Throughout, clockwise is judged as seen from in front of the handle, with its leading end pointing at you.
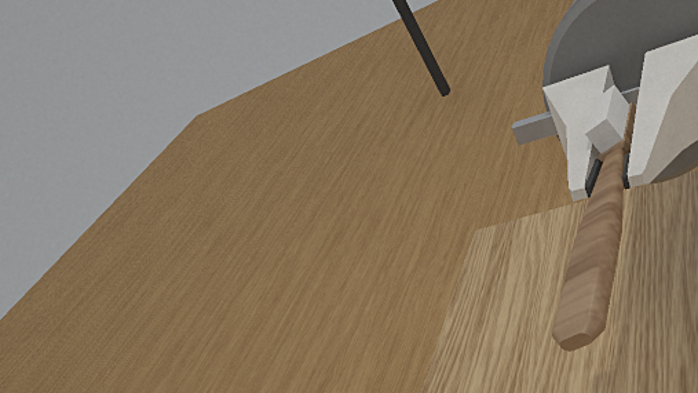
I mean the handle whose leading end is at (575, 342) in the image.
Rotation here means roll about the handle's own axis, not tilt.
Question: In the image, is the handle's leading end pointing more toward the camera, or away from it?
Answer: toward
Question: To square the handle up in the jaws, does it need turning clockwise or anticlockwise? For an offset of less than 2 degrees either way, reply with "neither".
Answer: clockwise
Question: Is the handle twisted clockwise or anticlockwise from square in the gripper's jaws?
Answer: anticlockwise
